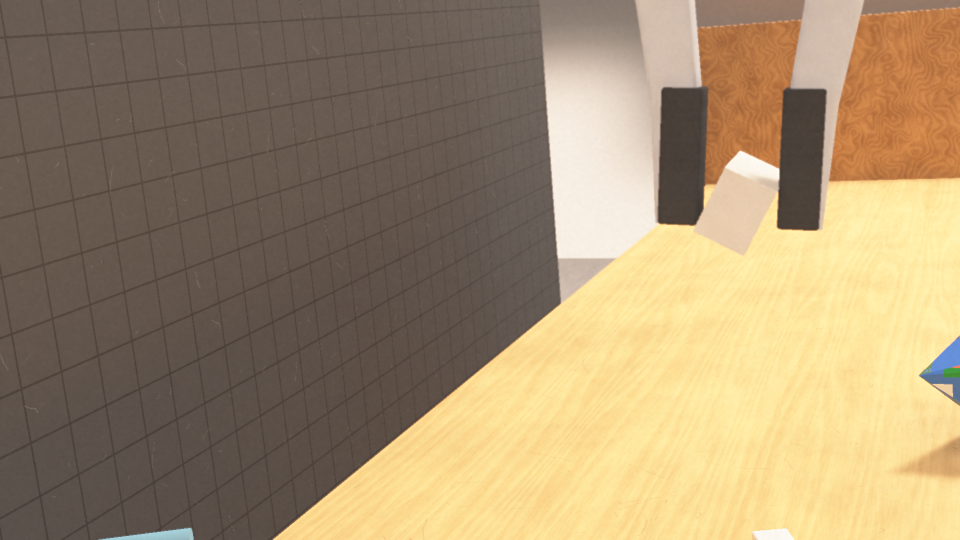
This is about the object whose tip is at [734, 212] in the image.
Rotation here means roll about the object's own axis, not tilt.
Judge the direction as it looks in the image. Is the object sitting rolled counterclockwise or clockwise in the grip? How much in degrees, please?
clockwise, 24°

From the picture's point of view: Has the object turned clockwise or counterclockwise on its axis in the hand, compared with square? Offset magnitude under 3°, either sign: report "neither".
clockwise
